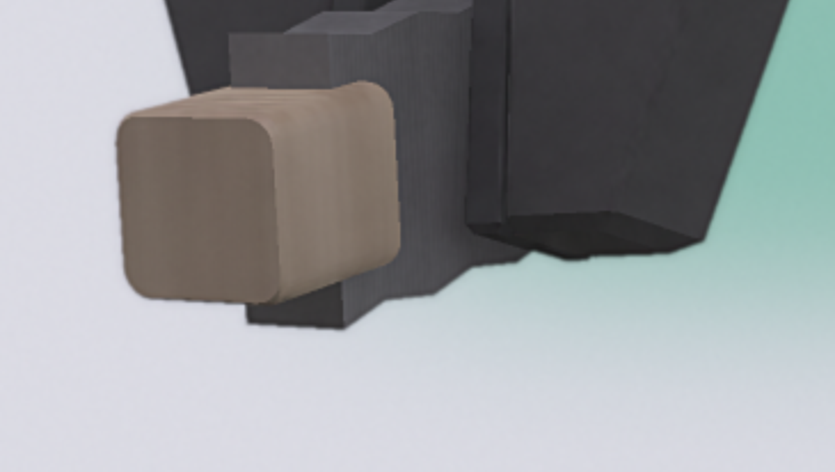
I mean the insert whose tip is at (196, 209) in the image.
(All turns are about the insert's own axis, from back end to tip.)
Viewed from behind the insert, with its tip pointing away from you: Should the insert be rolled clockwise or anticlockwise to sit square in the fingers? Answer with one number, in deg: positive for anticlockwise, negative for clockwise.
-4.8

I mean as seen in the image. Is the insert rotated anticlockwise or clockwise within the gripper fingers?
Clockwise

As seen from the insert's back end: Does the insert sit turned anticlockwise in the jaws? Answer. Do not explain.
Yes

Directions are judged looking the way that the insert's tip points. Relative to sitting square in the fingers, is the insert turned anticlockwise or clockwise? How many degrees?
Anticlockwise, 4.8 degrees
